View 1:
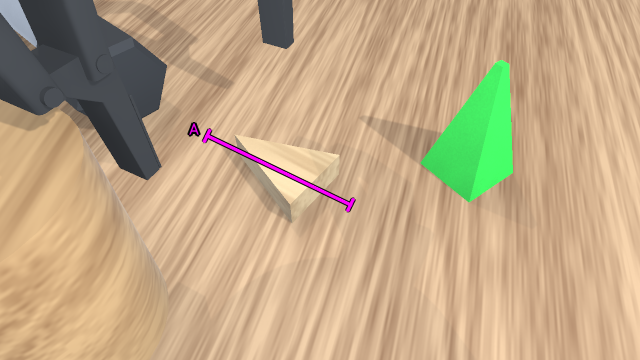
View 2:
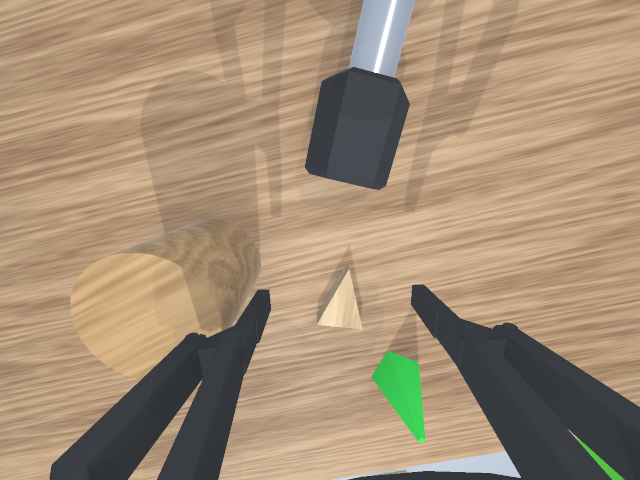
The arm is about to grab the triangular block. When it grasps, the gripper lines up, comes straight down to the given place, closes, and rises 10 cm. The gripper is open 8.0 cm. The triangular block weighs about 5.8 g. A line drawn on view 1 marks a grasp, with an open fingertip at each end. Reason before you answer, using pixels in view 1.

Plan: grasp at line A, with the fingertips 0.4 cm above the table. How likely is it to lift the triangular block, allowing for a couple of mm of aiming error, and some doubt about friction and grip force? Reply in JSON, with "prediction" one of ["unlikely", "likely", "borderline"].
Open fingertips: (207, 135) and (350, 204)
Way in: clear.
The fingers overlap it by 0.8 cm from their tips.
Width at the pads: 4.6 cm
Once gripped, the pads press on it head-on.
Weight: about 5.8 g
Center of mass: (288, 172), 0.8 cm horizontally from the middle of where it's gripped
The pads can hold that.
Answer: {"prediction": "likely"}
